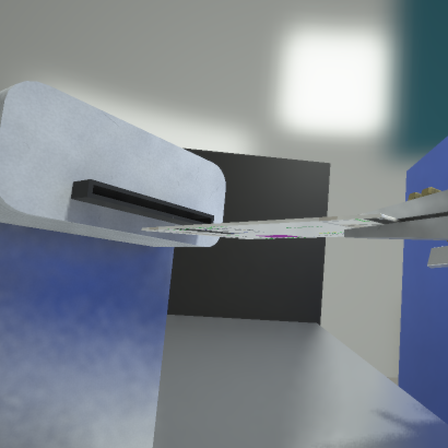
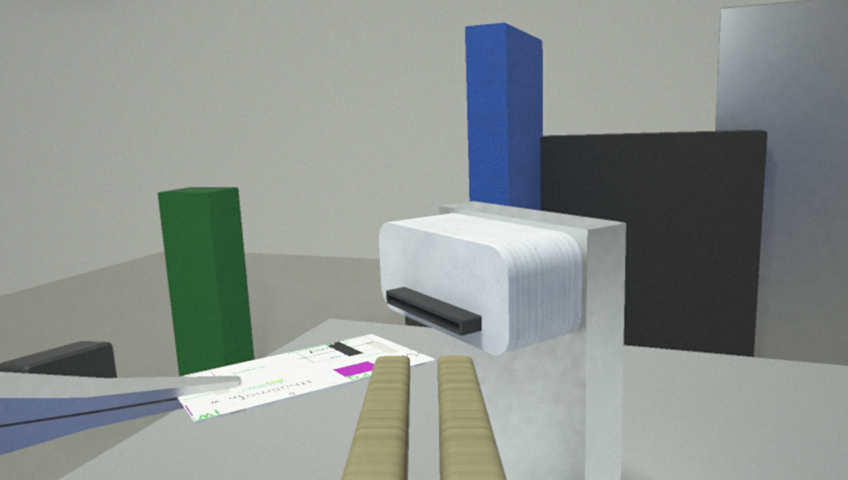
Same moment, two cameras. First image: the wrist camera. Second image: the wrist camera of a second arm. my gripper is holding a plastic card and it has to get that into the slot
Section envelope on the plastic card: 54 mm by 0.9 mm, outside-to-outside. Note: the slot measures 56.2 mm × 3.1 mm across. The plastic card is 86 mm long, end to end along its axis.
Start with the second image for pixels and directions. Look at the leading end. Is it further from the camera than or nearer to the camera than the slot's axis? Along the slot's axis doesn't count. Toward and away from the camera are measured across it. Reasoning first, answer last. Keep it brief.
The second image: leading end at [401, 346], slot at [420, 311]
The first image: leading end at [202, 234], slot at [161, 207]
Let g be the gap along the axis, d the offset away from the second image's camera, and s the offset downward in the second image
s ≈ 12.3 mm
In the second image it looks 10.9 mm out along the axis: 0.86 g + 0.51 d - 0.01 s = 10.9
In the first image it looks 13.9 mm out along the axis: 0.63 g - 0.78 d + 0.06 s = 13.9
Solving: g = 15.4 mm, d = -4.4 mm
Answer: Nearer

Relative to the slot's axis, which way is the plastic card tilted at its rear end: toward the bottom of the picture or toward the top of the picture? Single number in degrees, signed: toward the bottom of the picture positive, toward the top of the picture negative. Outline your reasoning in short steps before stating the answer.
Leading end at [401, 346]
50 mm back along its center line: [281, 375]
If it were straight, that would be at [283, 377]
The difference has a component of 2.5 px toward the top of the picture
At about 2.76 px/mm, that's 2.5 / 2.76 = 0.9 mm
Its rear end leans asin(0.9 / 50) = 1° that way, so its leading end points toward the bottom of the picture
Answer: -1

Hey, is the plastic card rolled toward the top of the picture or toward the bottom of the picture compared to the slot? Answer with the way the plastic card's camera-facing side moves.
Up

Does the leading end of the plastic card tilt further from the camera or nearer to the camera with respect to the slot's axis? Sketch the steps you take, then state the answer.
If it were straight, the plastic card would be seen about 62° from end-on
It's seen about 64° from end-on
Its rear end leans 64 - 62 = 2° further from the camera, so its leading end points nearer to the camera
Answer: Nearer

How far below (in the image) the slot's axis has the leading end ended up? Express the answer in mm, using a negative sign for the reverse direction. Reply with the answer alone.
12.3
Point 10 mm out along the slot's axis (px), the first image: [178, 206]
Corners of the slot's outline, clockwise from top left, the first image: [93, 184], [211, 218], [211, 224], [92, 193]
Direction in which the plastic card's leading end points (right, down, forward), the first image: [-0.85, 0.00, 0.52]
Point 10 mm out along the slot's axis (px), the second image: [400, 315]
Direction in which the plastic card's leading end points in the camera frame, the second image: [0.86, -0.13, 0.50]
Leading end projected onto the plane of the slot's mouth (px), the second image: [432, 338]
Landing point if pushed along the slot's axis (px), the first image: [176, 235]

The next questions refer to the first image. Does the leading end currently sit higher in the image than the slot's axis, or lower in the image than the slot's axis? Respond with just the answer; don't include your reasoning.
Lower

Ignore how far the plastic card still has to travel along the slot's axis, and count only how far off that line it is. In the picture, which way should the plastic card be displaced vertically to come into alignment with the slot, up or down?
Up
